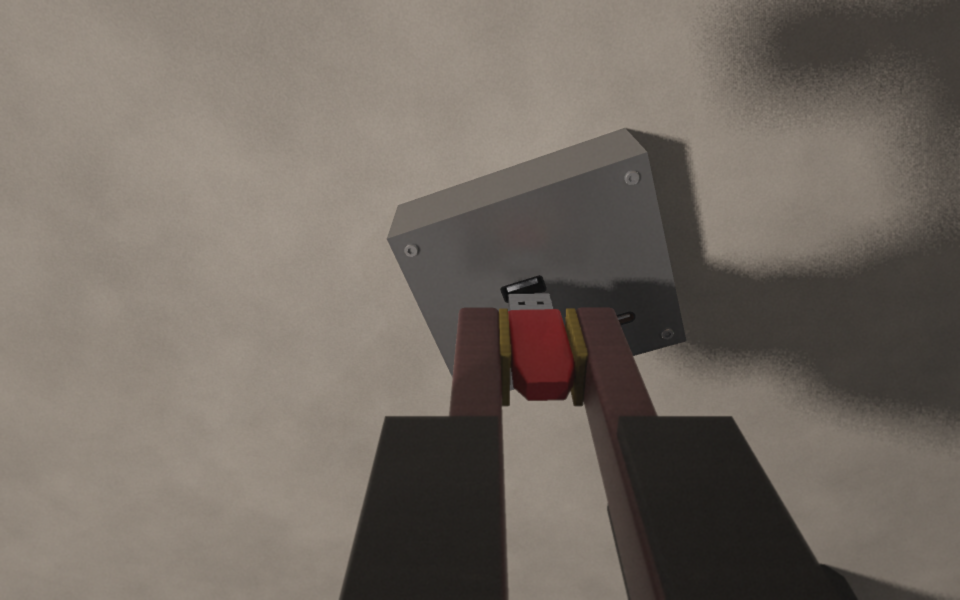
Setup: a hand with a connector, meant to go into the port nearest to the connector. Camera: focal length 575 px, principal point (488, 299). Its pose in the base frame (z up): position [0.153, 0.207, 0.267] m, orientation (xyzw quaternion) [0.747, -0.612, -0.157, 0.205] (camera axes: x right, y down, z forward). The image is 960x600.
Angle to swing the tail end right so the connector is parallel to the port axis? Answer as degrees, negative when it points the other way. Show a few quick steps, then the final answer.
Leading end at (528, 300)
30 mm back along its center line: (540, 360)
If it were straight, that would be at (538, 360)
The difference has a component of 2.8 px right
At about 4.05 px/mm, that's 2.8 / 4.05 = 0.7 mm
Its tail end leans asin(0.7 / 30) = 1° that way, so its leading end points left
=> -1
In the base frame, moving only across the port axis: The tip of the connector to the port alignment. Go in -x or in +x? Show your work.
Move right ≈ -1.1 mm, along [0.35, -0.93, 0.00]
Move away from the camera ≈ 0.8 mm, along [-0.93, -0.35, 0.00]
x: -1.1 × 0.35 + 0.8 × -0.93 = -1.1 mm
=> -x
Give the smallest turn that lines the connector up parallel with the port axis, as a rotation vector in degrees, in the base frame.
[-1, -1, 0]
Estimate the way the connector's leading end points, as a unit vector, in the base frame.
[-0.01, 0.02, -1.00]
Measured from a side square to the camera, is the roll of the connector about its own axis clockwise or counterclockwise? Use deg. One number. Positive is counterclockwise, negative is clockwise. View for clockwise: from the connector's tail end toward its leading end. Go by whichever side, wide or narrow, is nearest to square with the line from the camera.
-12
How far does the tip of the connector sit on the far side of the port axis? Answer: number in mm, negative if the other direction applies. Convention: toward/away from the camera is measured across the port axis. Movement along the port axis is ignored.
-0.8
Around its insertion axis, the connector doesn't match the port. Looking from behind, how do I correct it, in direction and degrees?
Counter-clockwise by 19°
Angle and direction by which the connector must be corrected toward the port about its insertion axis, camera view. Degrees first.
19° counterclockwise
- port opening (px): (523, 289)
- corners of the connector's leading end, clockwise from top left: (508, 293), (549, 293), (548, 306), (508, 307)
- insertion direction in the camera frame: [-0.02, -0.50, 0.87]
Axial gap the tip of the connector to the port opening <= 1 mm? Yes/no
no
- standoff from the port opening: 8.3 mm
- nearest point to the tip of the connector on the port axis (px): (525, 302)
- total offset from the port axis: 1.3 mm
